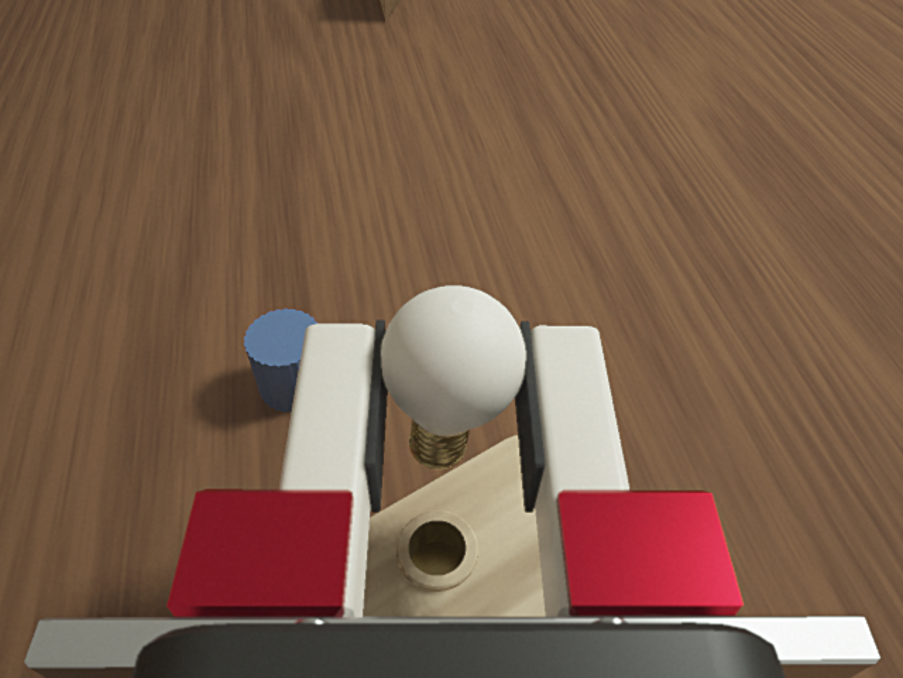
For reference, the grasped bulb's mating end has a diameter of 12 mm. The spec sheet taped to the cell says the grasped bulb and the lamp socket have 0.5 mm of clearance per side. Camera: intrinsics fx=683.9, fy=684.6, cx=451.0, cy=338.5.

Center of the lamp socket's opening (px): (437, 547)
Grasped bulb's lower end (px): (437, 446)
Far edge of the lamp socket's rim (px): (437, 520)
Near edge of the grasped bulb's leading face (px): (436, 470)
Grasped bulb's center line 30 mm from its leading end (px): (455, 347)
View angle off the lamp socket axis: 23 deg
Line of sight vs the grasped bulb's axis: 35 deg
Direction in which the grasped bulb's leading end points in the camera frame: [-0.12, 0.69, 0.71]
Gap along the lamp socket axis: 26 mm
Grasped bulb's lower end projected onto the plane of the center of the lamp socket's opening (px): (436, 503)
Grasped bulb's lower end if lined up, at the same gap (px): (438, 493)

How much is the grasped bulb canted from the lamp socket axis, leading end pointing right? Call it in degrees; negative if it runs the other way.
-6

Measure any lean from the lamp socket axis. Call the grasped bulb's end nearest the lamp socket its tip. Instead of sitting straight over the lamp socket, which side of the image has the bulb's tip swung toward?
Left

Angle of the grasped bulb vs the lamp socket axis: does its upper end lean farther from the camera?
Yes

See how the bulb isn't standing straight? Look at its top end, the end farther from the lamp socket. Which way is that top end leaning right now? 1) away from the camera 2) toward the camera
1

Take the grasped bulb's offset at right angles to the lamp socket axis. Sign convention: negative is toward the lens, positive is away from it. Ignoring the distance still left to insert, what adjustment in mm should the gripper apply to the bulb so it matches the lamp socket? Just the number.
-11

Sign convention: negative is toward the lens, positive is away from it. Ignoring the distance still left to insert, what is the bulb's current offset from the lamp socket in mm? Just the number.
11
